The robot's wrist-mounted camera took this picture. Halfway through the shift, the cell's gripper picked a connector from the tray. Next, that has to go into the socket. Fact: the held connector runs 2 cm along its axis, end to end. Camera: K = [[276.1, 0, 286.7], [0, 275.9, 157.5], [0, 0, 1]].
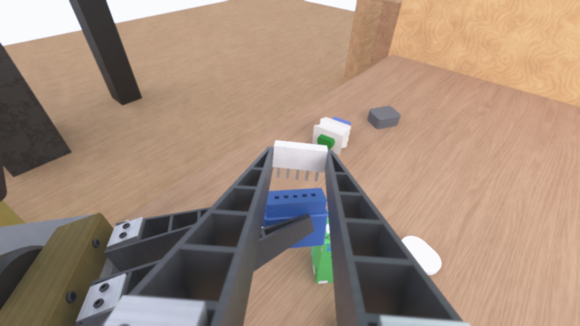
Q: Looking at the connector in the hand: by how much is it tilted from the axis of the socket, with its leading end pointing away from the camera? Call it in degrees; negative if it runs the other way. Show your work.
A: If it were straight, the connector would be seen about 57° from end-on
It's seen about 58° from end-on
Its back end leans 58 - 57 = 1° away from the camera, so its leading end points towards the camera
Final answer: -1
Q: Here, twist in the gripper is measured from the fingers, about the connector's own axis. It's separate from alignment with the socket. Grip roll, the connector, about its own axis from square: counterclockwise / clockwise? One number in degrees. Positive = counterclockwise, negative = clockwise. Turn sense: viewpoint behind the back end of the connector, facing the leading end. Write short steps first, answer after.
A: Across its leading end, its midline runs from [276, 176] to [317, 181]
Square in the fingers, that would run from [276, 176] to [317, 181]
So it's rolled about 0°
Final answer: 0
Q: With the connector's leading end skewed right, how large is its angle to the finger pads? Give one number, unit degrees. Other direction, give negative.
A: -3
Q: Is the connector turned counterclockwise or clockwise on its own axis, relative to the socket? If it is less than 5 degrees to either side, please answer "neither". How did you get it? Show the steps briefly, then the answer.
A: Across its leading end, its midline runs from [276, 176] to [317, 181]
Matched to the socket, that would run from [276, 179] to [316, 178]
So it's rolled about 12° clockwise
Final answer: Clockwise
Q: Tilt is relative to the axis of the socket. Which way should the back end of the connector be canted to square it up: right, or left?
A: It should be canted left.
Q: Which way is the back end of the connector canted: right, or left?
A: It's canted right.
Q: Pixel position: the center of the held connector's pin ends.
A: [296, 178]
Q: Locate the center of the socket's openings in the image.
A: [295, 195]
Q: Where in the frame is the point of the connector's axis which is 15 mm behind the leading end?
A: [299, 154]
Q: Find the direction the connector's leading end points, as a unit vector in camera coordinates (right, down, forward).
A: [-0.08, 0.88, 0.47]
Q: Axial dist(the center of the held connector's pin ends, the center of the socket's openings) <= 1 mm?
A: No
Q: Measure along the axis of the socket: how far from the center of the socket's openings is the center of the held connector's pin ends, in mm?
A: 11.0 mm
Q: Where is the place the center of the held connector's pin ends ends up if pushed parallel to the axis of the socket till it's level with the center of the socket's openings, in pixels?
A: [296, 195]
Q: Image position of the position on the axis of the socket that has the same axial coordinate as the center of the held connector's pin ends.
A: [296, 179]
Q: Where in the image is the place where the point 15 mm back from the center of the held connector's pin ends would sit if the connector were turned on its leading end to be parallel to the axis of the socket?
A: [298, 154]
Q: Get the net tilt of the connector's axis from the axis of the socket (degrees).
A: 3 degrees
